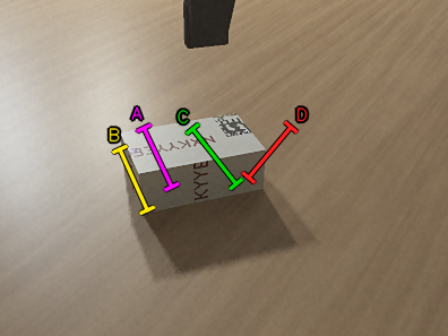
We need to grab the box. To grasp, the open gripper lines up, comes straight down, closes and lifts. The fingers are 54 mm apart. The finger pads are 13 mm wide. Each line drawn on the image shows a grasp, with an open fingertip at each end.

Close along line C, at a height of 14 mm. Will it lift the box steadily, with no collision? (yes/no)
yes
